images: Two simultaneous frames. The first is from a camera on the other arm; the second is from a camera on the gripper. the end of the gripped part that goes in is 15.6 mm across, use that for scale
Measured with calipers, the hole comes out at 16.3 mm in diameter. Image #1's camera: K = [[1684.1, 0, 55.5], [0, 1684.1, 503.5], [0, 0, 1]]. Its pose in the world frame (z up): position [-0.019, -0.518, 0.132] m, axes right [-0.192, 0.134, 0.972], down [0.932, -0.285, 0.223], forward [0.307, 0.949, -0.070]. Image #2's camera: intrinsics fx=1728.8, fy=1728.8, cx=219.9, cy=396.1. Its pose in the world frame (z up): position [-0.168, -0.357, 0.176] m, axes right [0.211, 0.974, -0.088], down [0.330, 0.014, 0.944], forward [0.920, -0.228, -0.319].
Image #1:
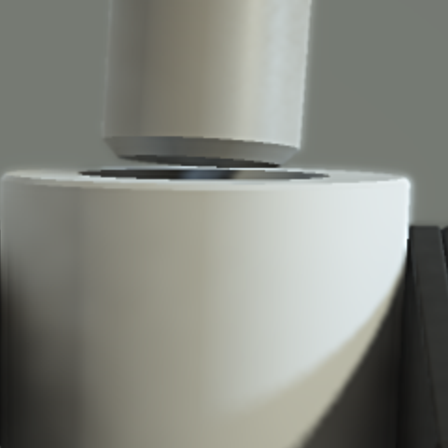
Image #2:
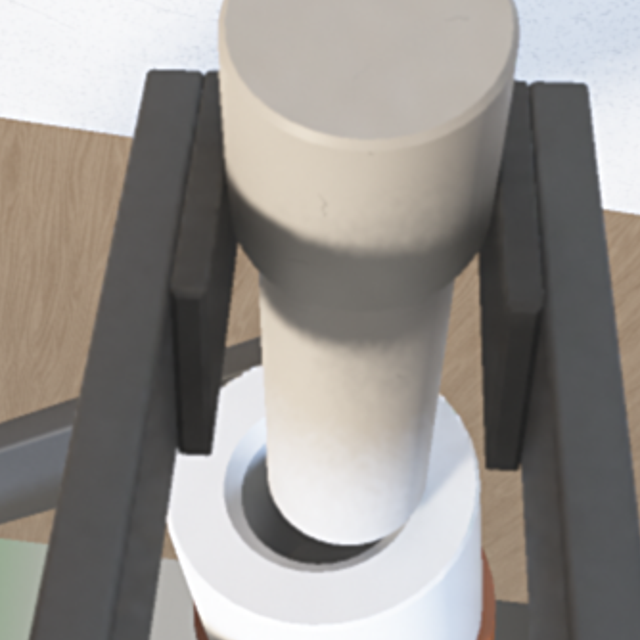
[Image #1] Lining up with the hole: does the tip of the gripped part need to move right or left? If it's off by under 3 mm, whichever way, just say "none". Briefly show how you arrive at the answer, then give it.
Leading end at (199, 162), hole at (203, 174)
Gap along the axis ≈ 0.8 mm
Pushed straight in, it lands at (198, 172)
Its miss has a component of 4.3 px left
Scale that way ≈ 12.89 px/mm
Offset = 4.3 / 12.89 = 0.3 mm
=> none

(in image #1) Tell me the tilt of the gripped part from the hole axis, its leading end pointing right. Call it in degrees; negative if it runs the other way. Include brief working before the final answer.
Leading end at (199, 162)
10 mm back along its center line: (207, 31)
If it were straight, that would be at (202, 29)
The difference has a component of 5.4 px right
At about 12.97 px/mm, that's 5.4 / 12.97 = 0.4 mm
Its rear end leans asin(0.4 / 10) = 2° that way, so its leading end points left
=> -2

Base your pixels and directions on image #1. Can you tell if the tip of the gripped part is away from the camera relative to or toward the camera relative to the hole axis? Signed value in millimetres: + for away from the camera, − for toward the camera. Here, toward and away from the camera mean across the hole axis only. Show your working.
Image #1: leading end at (199, 162), hole at (203, 174)
Image #2: leading end at (347, 476), hole at (320, 483)
Let g be the gap along the axis, d the offset away from image #1's camera, and s the offset to the right in image #1
s ≈ -0.3 mm
In image #1 it looks 0.9 mm out along the axis: 1.0 g + 0.04 d = 0.9
In image #2 it looks 2.7 mm across the axis (right is positive): 0.98 d - 0.21 s = 2.7
Solving: g = 0.8 mm, d = 2.7 mm
=> 2.7

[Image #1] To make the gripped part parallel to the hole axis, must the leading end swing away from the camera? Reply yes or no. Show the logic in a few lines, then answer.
If it were straight, the gripped part would be seen about 88° from end-on
It's seen about 93° from end-on
Its rear end leans 93 - 88 = 5° away from the camera, so its leading end points toward the camera
=> Yes
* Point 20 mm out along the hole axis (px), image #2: (300, 379)
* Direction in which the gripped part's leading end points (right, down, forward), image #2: [0.04, 0.47, 0.88]
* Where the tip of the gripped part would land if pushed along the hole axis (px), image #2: (347, 480)
